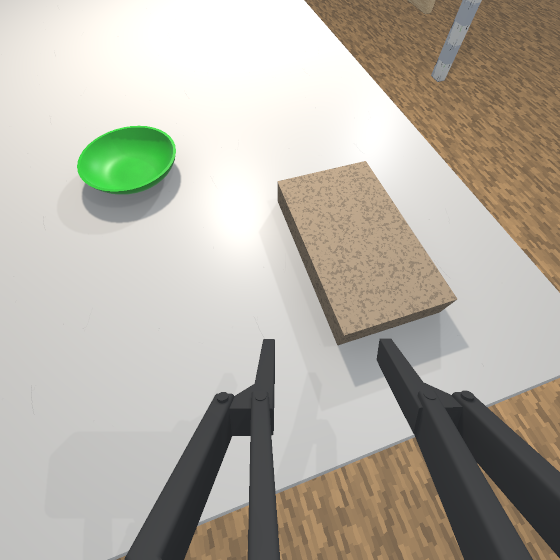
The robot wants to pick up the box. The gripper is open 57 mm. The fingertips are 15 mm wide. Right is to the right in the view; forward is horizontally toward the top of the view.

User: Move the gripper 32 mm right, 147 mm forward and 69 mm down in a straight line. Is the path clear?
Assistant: No.
